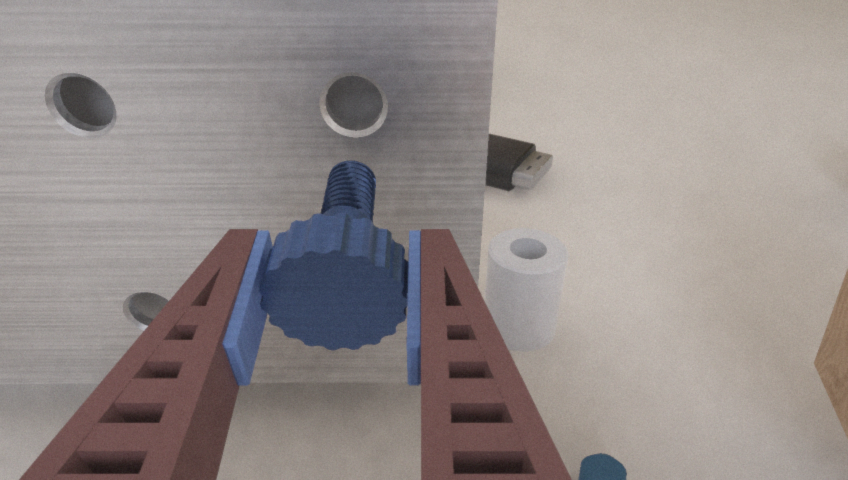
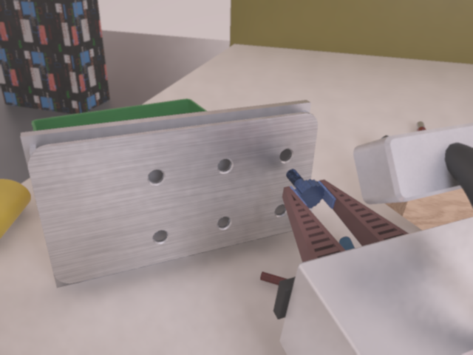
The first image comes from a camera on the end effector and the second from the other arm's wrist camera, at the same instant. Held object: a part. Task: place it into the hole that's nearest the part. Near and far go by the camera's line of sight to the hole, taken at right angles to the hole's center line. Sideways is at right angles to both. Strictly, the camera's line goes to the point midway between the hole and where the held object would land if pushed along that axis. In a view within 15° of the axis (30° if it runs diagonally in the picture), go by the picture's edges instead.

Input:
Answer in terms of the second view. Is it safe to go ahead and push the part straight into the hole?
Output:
No. Tilt the part's rear end 6 degrees up in the image and 5 degrees closer to the camera, pivoting on its tip. Move the part 6.9 mm up in the image and 6.4 mm closer to the camera. Then slide it straight in.
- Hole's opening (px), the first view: (353, 105)
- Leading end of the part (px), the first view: (352, 179)
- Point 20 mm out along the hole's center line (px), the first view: (340, 160)
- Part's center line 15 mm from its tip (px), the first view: (343, 240)
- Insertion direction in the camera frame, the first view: [-0.01, -0.56, 0.83]
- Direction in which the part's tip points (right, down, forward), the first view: [0.00, -0.67, 0.74]
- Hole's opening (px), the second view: (286, 155)
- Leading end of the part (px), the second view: (290, 173)
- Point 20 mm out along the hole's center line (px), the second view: (301, 168)
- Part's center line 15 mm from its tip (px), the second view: (301, 186)
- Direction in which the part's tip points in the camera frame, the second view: [-0.37, -0.56, 0.74]
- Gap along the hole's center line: 8.0 mm
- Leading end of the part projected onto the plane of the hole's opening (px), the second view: (285, 168)
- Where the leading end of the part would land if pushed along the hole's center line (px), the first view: (356, 157)
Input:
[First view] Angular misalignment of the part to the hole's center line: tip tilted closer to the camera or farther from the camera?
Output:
Closer
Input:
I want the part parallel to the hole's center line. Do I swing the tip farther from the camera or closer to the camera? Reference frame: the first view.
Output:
Farther
